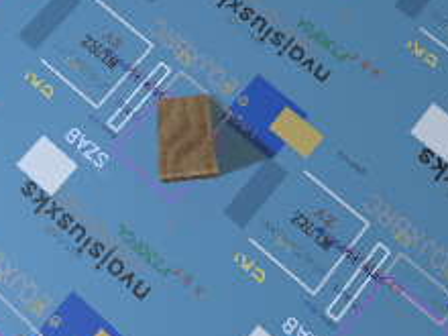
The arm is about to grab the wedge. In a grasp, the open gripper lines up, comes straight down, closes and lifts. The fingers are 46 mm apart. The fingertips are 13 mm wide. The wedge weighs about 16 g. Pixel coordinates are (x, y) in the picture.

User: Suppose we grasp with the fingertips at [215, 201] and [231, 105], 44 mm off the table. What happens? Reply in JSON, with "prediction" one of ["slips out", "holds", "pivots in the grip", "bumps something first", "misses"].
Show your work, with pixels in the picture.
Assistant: Way in: clear.
Between the pads: nothing. They close 9 mm short of it.
Answer: {"prediction": "misses"}
